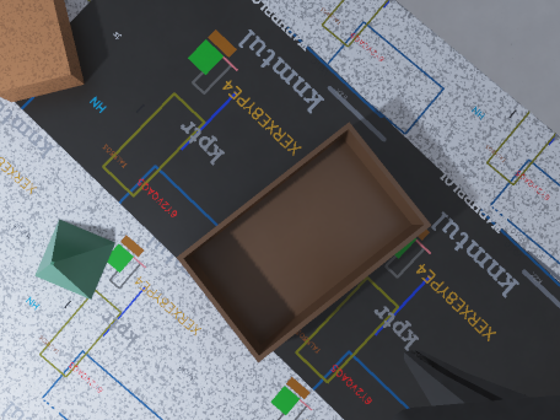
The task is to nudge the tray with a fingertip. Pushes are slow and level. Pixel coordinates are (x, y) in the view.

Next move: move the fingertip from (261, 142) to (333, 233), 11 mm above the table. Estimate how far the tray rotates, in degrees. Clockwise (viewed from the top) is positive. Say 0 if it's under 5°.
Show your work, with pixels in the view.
In the view, it goes mostly down.
The center of mass is at (302, 240).
The push's line passes right of the center of mass.
Pushing down, right of the center of mass, turns it clockwise.
Answer: 30
